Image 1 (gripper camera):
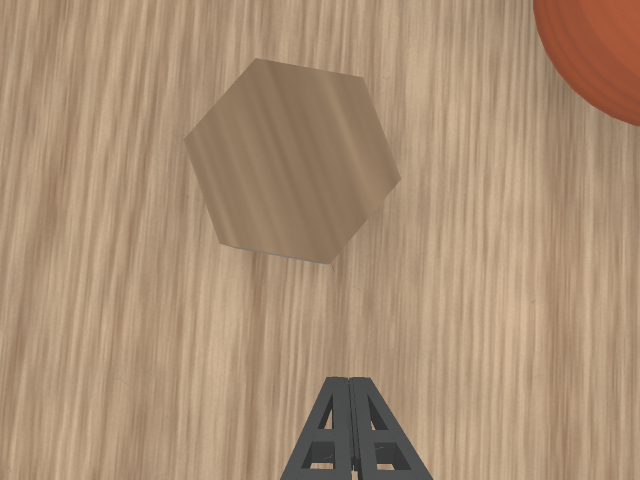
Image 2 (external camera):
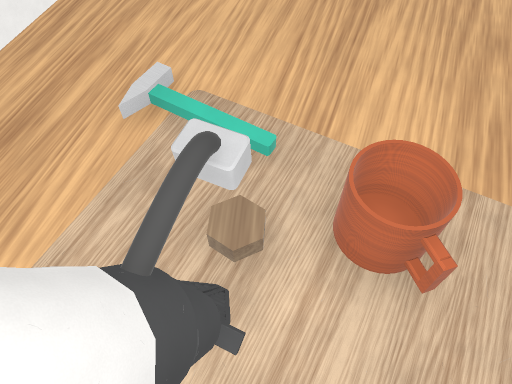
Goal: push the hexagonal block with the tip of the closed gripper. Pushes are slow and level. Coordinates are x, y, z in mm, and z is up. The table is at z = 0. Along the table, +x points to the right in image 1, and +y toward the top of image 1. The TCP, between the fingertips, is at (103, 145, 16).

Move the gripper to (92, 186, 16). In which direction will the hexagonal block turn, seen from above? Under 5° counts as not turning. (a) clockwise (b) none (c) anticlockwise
b

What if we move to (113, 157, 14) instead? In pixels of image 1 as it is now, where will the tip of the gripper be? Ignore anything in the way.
(382, 340)

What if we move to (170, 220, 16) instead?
(584, 114)

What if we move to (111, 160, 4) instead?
(370, 323)

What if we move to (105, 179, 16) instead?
(354, 258)
